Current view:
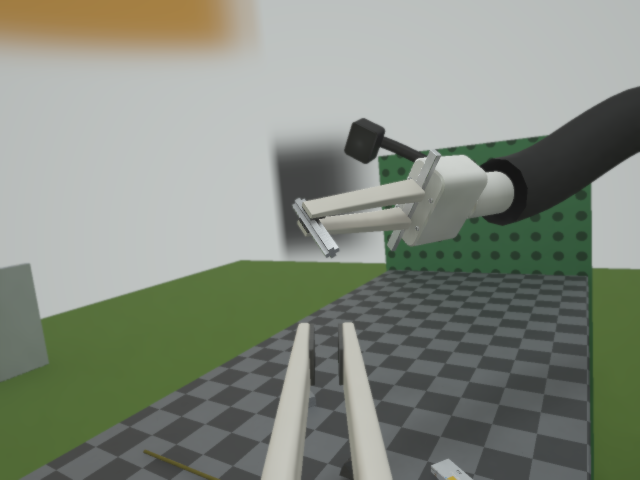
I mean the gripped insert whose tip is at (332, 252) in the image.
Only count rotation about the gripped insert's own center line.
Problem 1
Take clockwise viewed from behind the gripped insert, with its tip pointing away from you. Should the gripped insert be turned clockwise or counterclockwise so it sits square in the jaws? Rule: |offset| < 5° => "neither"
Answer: Counterclockwise

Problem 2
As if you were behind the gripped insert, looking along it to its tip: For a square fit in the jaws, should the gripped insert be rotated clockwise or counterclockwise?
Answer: Counterclockwise
